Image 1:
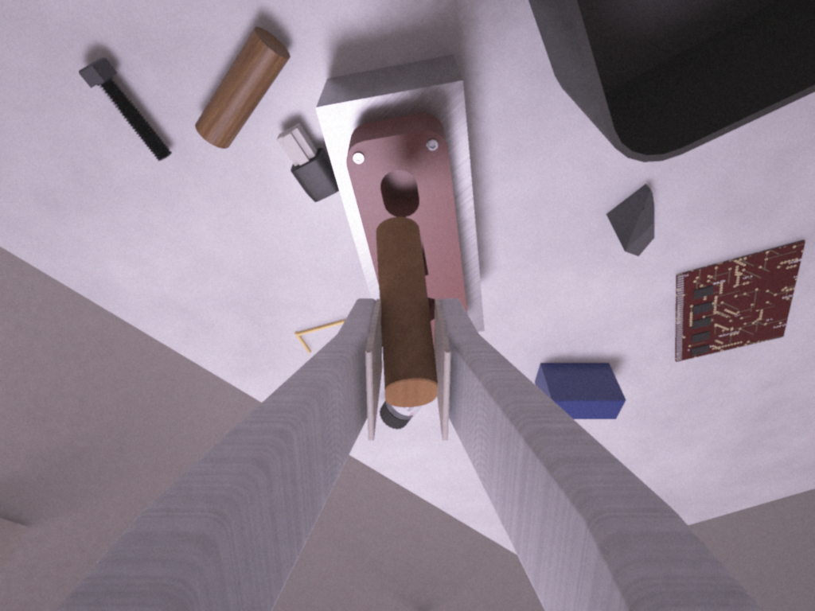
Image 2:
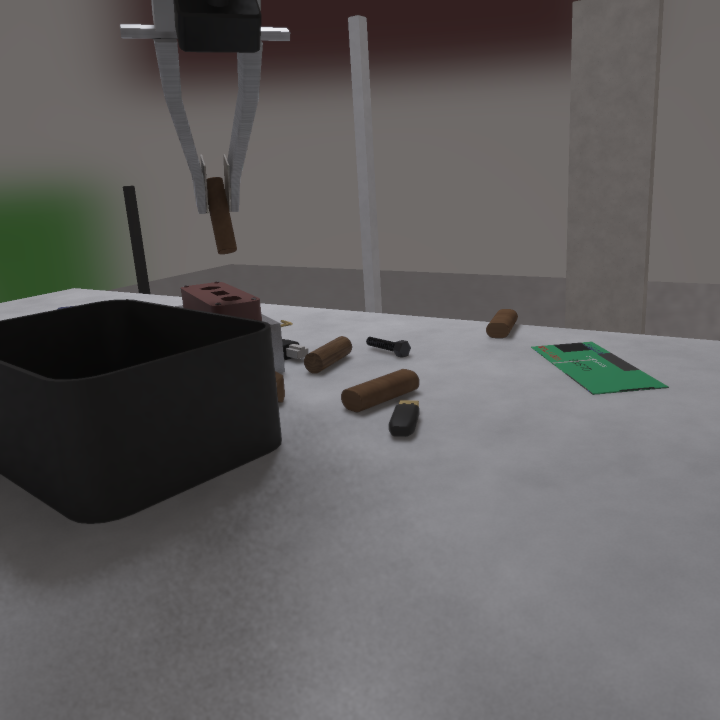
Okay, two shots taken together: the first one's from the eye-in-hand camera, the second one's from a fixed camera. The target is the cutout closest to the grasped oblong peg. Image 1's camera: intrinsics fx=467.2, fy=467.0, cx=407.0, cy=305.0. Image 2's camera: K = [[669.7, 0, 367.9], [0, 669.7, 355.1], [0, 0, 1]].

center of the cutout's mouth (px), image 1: [400, 194]
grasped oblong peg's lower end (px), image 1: [397, 237]
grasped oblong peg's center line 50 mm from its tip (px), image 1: [410, 378]
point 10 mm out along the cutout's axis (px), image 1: [400, 207]
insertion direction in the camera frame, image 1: [-0.02, -0.66, 0.75]
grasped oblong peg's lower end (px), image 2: [227, 251]
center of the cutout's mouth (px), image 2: [231, 298]
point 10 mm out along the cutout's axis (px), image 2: [229, 285]
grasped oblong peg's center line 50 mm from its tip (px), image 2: [214, 187]
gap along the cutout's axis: 36.9 mm
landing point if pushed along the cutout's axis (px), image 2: [233, 299]
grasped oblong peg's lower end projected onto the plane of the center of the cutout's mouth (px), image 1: [397, 185]

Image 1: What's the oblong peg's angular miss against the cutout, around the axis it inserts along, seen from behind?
10 degrees clockwise

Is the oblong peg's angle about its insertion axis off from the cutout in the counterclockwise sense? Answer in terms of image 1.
No.

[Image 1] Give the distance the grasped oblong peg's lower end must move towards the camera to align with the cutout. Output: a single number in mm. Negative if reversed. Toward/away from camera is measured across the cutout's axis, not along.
-3.9

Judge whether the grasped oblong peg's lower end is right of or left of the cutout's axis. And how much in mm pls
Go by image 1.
left, 1.0 mm

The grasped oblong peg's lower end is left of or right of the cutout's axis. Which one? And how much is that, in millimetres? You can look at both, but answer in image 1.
left, 1.0 mm

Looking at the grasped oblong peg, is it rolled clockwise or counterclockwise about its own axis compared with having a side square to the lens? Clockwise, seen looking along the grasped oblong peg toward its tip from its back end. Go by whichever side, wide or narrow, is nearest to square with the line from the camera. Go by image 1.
clockwise

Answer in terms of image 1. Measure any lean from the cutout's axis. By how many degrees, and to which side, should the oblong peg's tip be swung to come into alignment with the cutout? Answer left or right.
3 degrees, right

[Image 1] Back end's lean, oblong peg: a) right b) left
a

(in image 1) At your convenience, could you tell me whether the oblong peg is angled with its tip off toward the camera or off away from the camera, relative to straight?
Toward

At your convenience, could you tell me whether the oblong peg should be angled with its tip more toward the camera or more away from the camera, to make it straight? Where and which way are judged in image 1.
Away
